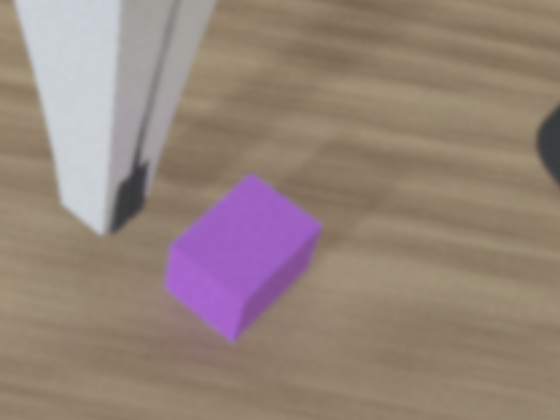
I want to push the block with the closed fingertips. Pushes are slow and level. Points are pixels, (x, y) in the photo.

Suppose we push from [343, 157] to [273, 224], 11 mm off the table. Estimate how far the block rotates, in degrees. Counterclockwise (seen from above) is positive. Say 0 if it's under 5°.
0
